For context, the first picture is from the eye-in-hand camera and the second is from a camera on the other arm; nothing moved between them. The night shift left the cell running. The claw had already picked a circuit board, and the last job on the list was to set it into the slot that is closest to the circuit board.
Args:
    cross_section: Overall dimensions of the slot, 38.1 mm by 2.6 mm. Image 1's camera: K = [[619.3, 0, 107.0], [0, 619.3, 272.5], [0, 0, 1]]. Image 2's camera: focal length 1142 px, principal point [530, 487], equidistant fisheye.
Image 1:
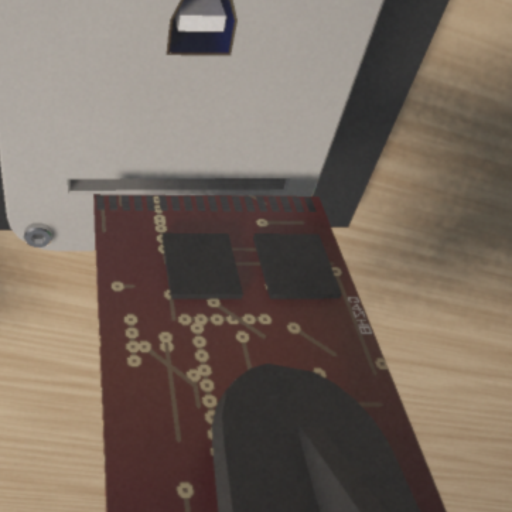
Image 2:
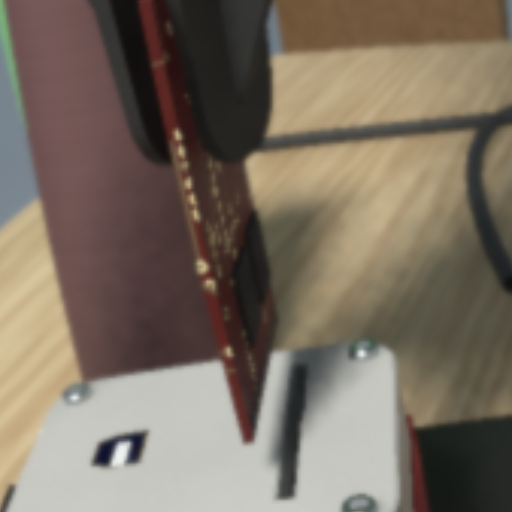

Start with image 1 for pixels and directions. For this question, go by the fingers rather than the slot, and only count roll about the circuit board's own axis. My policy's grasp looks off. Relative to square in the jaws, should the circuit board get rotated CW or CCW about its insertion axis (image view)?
CW
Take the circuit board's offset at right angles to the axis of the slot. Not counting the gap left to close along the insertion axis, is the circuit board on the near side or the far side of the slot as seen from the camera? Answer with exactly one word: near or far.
near
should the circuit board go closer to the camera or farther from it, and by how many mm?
farther from the camera, 2.6 mm
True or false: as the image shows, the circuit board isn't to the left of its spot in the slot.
True
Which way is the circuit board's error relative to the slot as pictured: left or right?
Right
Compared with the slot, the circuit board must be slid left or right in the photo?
Left
